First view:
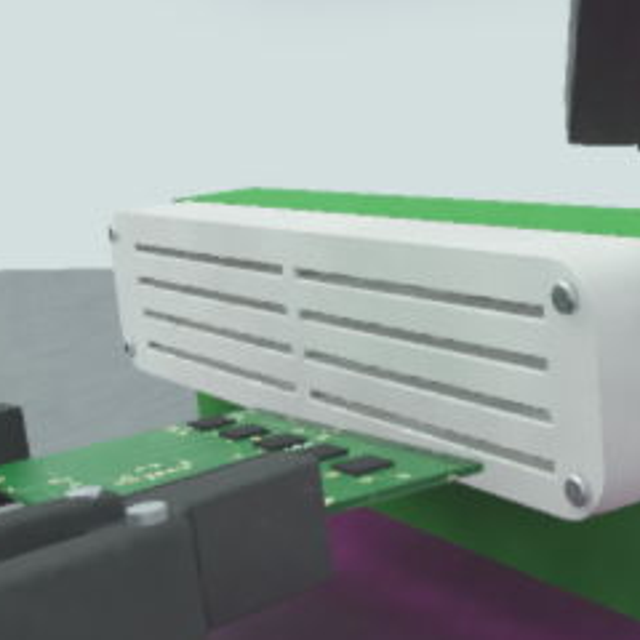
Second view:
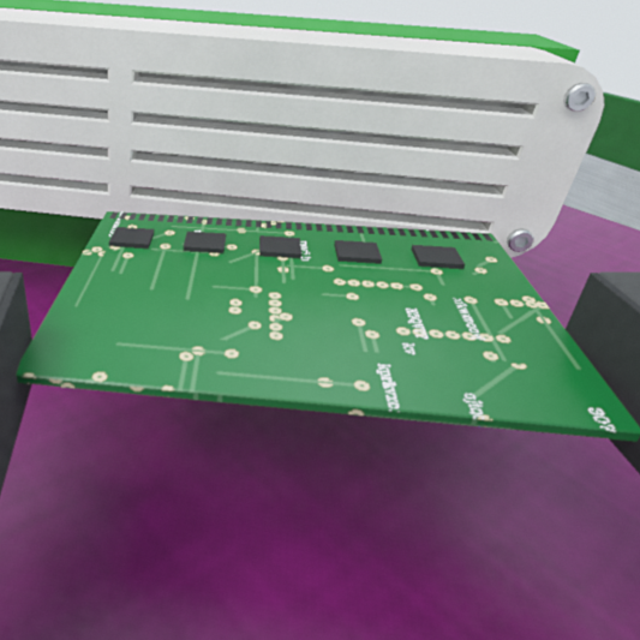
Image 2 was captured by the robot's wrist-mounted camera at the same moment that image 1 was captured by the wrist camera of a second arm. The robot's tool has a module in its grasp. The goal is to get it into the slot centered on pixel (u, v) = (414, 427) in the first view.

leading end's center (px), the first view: (355, 434)
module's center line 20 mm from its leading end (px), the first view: (254, 460)
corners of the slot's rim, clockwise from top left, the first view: (310, 390), (547, 462), (548, 474), (312, 400)
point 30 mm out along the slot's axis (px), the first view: (263, 465)
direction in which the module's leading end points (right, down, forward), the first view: [0.86, -0.20, 0.47]
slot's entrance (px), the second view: (305, 209)
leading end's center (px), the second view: (291, 225)
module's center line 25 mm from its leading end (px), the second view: (296, 284)
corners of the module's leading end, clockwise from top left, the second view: (114, 211), (482, 232), (480, 239), (115, 218)
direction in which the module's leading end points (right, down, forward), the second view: [0.14, -0.54, 0.83]
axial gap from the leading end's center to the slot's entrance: 10 mm
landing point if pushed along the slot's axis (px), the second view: (289, 206)
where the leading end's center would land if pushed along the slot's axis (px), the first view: (403, 422)
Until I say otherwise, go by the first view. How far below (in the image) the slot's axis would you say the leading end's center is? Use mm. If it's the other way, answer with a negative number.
-1
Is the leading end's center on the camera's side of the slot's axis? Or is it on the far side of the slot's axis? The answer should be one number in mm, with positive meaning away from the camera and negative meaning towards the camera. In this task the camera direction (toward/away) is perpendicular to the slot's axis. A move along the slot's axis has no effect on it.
+3
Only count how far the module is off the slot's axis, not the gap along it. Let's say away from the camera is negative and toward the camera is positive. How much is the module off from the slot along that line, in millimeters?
-3 mm
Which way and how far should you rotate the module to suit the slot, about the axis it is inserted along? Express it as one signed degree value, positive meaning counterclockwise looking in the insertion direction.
-3°
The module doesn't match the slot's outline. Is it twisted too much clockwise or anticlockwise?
anticlockwise
